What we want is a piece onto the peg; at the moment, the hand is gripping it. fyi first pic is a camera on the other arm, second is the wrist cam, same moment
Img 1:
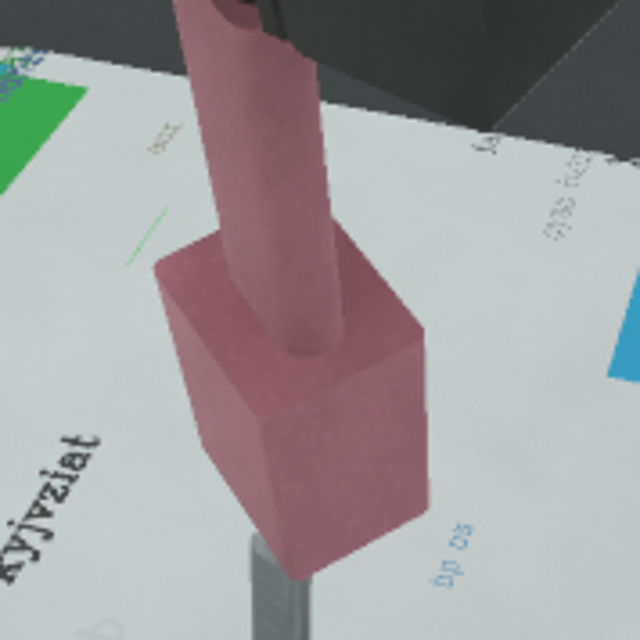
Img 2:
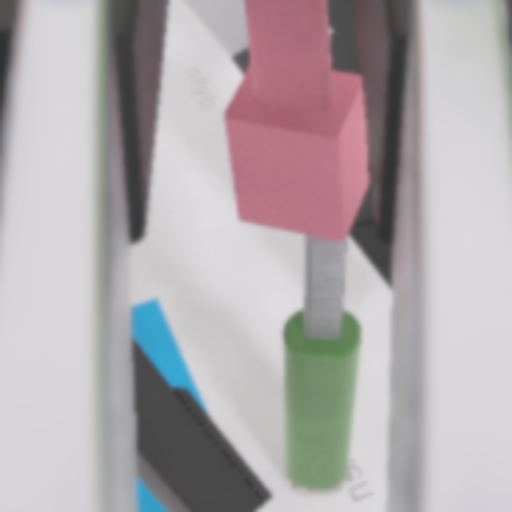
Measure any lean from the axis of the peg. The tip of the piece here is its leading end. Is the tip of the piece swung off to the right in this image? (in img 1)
Yes.

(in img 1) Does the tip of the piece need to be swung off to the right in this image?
No.

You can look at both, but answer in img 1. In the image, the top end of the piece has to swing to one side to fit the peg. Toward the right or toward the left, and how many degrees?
Toward the right, 6°

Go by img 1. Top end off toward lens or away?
toward

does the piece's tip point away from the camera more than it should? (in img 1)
yes

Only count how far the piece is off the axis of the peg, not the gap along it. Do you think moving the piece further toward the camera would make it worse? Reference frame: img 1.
Yes

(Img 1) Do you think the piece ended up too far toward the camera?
Yes

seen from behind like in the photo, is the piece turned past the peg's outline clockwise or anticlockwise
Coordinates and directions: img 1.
clockwise

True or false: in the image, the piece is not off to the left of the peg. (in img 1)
True
